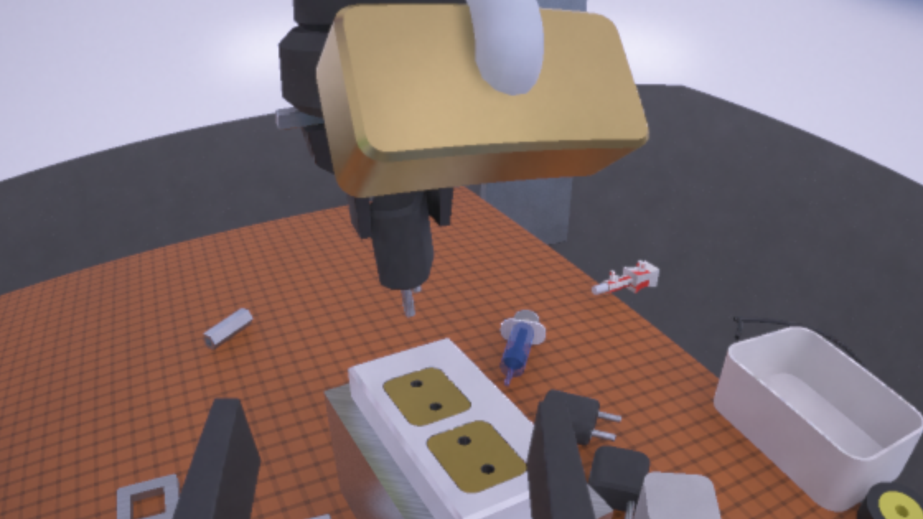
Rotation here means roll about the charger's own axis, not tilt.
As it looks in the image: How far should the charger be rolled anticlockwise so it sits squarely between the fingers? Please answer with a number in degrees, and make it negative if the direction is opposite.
26
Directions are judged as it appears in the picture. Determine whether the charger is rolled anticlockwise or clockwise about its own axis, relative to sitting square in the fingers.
Clockwise
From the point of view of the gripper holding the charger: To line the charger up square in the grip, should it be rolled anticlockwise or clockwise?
Anticlockwise
